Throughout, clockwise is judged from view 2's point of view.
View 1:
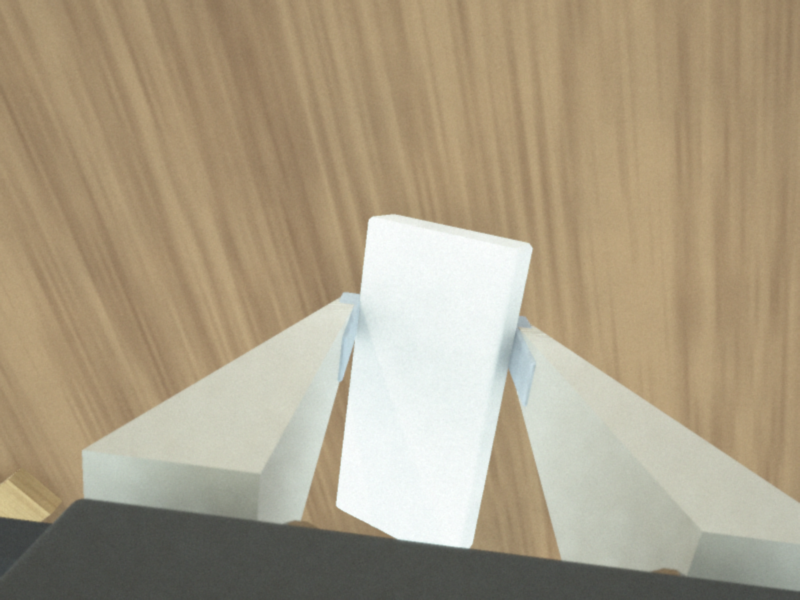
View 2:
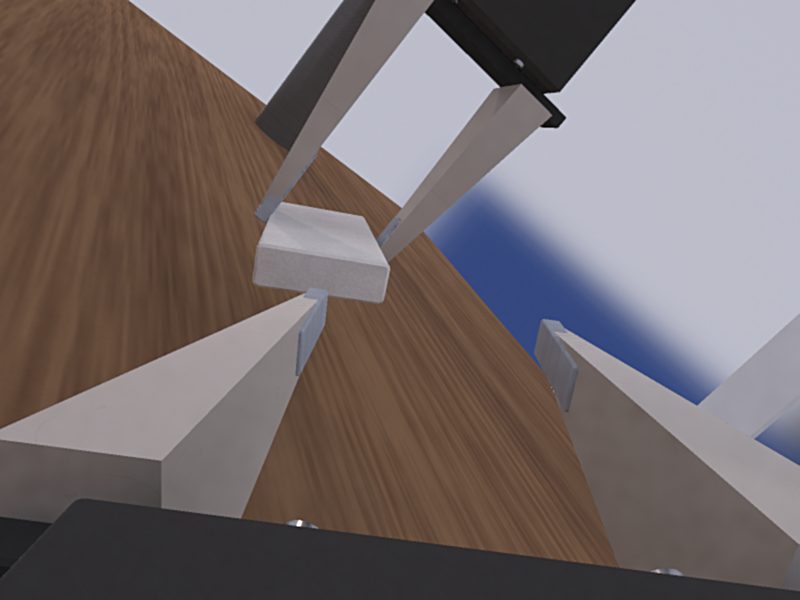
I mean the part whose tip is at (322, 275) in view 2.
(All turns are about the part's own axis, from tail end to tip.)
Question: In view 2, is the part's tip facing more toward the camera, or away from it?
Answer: toward

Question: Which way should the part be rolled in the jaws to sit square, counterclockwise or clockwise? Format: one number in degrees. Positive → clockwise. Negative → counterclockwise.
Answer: 28

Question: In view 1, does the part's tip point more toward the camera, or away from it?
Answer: away
